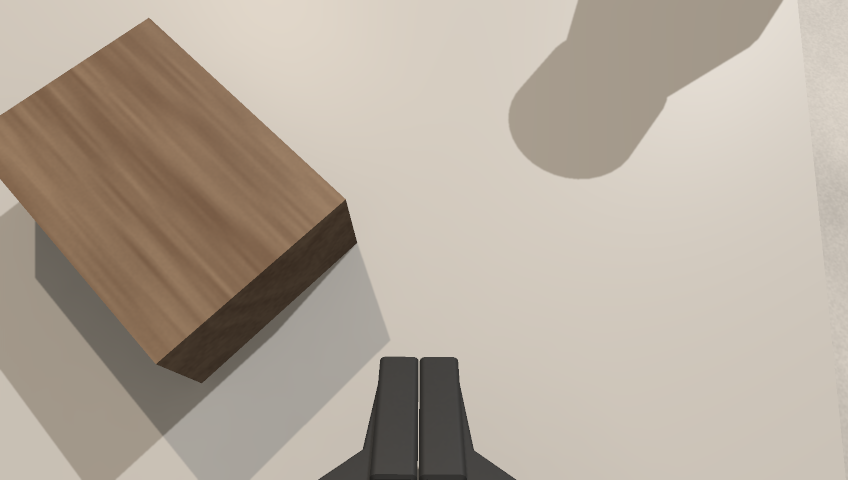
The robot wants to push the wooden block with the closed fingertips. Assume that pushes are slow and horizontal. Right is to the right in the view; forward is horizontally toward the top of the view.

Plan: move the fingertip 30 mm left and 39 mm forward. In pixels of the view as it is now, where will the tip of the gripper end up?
(280, 212)

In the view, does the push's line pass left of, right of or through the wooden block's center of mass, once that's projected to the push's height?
Right of it

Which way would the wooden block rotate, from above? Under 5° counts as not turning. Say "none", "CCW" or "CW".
CCW

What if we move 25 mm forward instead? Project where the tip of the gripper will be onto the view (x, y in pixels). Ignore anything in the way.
(419, 272)

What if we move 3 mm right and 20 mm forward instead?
(435, 295)
